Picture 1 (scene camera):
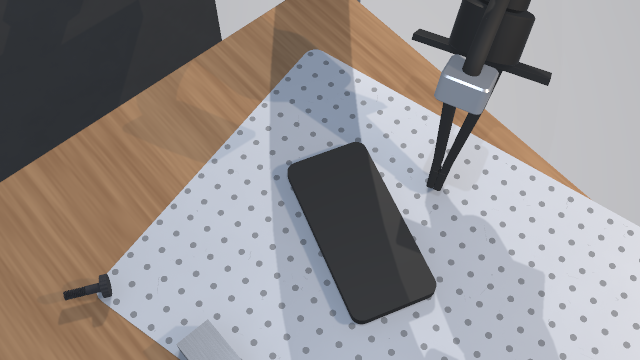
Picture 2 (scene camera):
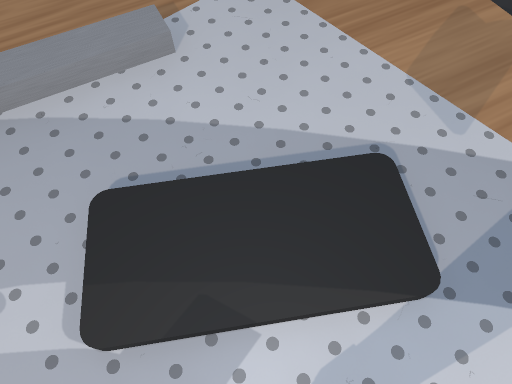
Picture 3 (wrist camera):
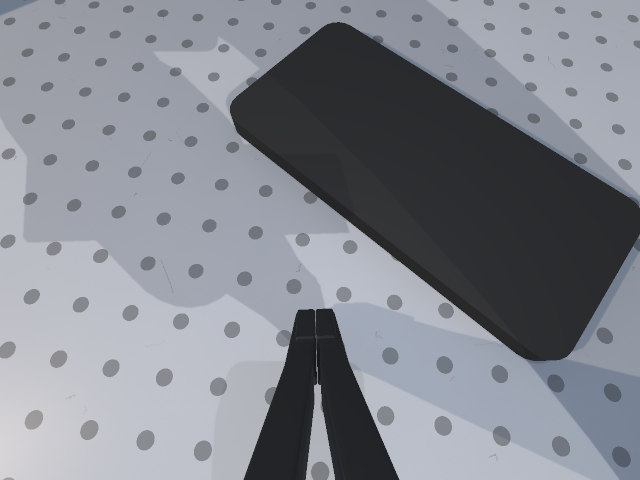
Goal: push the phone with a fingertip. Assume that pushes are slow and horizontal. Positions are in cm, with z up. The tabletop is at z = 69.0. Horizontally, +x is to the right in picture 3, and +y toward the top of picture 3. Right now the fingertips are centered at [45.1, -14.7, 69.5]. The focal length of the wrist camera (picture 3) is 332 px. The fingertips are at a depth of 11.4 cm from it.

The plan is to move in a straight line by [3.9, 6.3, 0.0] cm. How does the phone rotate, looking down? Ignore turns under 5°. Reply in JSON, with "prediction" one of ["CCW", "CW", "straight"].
{"prediction": "straight"}
